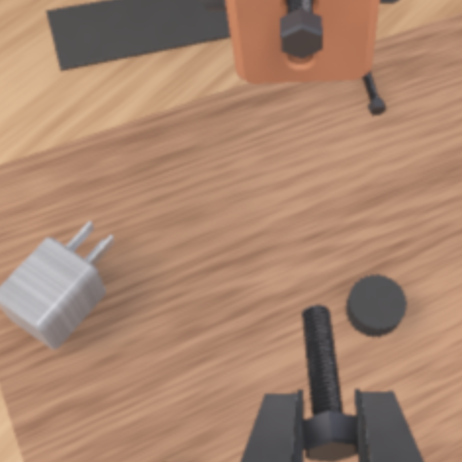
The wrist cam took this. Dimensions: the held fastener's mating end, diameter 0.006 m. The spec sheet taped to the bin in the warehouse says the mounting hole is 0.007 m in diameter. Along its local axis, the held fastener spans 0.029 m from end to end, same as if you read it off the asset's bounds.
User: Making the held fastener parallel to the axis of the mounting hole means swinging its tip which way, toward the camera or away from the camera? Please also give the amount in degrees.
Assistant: 11 deg toward

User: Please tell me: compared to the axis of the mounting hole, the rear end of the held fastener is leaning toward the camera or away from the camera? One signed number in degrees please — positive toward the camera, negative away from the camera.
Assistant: +11

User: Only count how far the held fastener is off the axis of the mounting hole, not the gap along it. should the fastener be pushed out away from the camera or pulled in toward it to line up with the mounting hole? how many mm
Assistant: pushed out away from the camera, 3 mm

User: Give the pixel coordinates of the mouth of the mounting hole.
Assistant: (300, 57)

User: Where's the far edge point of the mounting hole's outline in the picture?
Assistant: (301, 67)

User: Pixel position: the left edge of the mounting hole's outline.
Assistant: (286, 58)

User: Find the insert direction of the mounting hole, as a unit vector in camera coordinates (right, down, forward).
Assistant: [-0.04, -0.89, 0.46]

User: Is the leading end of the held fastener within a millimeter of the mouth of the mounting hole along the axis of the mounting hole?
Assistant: no

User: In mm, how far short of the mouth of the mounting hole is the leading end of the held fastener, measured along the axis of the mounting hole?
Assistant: 71 mm

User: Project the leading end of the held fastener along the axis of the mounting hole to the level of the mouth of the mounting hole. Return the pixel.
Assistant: (301, 48)

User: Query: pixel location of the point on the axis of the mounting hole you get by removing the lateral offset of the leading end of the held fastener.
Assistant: (314, 318)

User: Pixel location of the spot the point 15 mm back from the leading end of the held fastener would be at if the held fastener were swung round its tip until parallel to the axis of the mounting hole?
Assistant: (319, 385)
